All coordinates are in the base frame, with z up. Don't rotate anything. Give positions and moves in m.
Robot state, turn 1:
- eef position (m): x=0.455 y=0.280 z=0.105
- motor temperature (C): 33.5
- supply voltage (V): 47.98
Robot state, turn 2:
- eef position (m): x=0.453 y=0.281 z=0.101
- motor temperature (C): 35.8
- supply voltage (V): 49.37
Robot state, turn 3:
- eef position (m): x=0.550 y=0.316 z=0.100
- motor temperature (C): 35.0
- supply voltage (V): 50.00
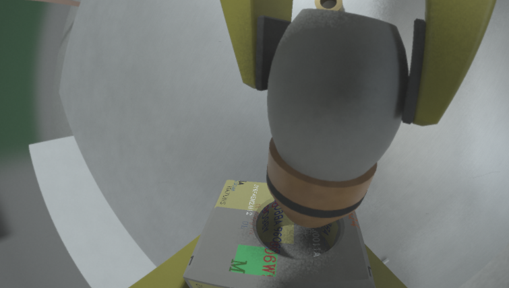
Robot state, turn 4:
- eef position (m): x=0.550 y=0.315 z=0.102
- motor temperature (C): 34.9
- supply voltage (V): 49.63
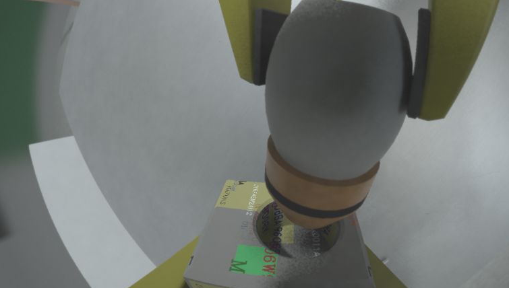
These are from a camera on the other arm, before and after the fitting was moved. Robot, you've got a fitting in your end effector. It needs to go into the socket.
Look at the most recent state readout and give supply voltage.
49.63 V
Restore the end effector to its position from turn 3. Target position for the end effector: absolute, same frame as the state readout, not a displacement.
x=0.550 y=0.316 z=0.100
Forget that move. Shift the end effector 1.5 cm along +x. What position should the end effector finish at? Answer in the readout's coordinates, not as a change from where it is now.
x=0.565 y=0.315 z=0.102
